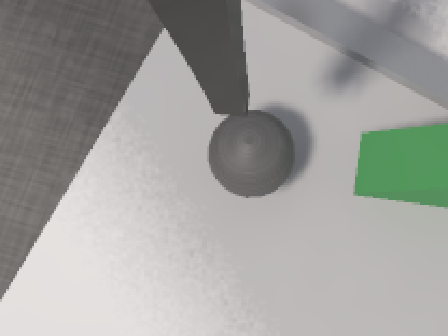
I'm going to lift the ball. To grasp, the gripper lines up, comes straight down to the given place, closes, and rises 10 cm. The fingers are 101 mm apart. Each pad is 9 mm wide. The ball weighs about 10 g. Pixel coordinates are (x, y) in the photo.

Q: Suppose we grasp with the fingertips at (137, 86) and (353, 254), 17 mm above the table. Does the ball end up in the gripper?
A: Yes
